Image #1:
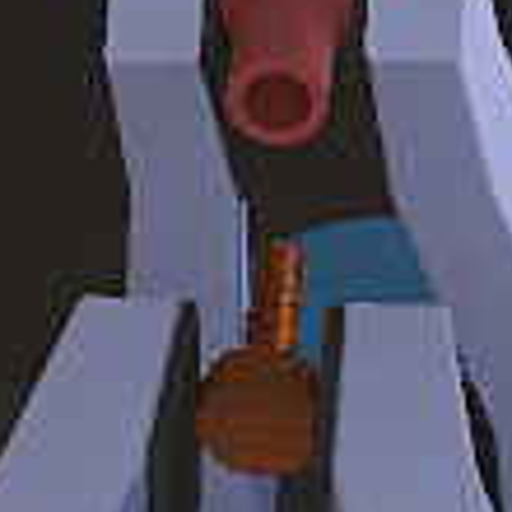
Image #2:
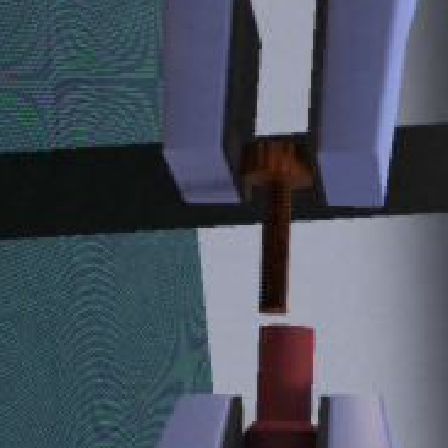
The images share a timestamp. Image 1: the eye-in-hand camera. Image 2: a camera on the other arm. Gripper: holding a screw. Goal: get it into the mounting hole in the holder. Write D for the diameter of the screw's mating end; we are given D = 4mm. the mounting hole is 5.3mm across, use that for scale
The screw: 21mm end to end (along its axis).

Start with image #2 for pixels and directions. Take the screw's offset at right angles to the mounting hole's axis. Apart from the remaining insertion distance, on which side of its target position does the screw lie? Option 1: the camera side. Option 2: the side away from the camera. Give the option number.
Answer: 1
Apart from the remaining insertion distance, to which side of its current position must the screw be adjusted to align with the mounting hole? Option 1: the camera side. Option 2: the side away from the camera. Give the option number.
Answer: 2
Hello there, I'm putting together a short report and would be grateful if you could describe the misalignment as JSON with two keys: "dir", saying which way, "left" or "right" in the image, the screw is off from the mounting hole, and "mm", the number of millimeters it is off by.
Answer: {"dir": "left", "mm": 2}
